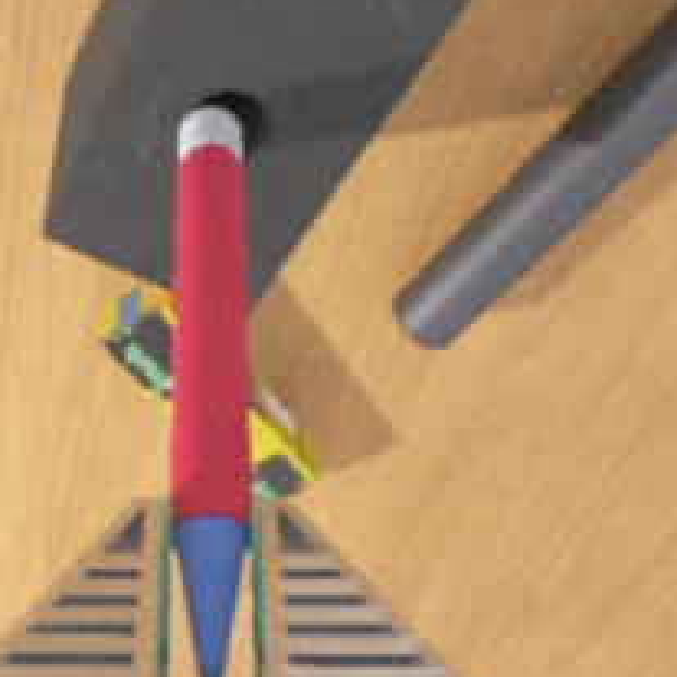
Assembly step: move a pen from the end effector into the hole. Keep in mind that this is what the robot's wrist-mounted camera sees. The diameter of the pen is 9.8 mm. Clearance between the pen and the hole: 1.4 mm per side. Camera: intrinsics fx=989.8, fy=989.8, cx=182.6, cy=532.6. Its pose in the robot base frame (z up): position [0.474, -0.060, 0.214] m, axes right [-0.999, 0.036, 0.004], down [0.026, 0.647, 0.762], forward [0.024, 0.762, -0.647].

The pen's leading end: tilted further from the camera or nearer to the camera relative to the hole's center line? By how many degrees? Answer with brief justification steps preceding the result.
Leading end at (210, 133)
50 mm back along its center line: (210, 346)
If it were straight, that would be at (218, 326)
The difference has a component of 20.6 px further from the camera
At about 6.08 px/mm, that's 20.6 / 6.08 = 3.4 mm
Its back end leans asin(3.4 / 50) = 4° that way, so its leading end points nearer to the camera
Answer: 4° nearer

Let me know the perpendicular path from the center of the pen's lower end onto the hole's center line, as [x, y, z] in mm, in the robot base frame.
[-3.0, -0.2, 0.0]

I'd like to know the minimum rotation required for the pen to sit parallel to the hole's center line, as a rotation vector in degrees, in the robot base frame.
[4, -1, 0]

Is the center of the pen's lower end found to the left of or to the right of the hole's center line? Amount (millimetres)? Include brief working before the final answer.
Leading end at (210, 133), hole at (229, 130)
Gap along the axis ≈ 0.4 mm
Pushed straight in, it lands at (210, 131)
Its miss has a component of 18.7 px to the left
Scale that way ≈ 6.16 px/mm
Offset = 18.7 / 6.16 = 3.0 mm
Answer: 3.0 mm left
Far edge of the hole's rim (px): (230, 166)
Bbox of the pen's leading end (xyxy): [186, 110, 234, 154]
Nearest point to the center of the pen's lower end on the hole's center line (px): (229, 131)
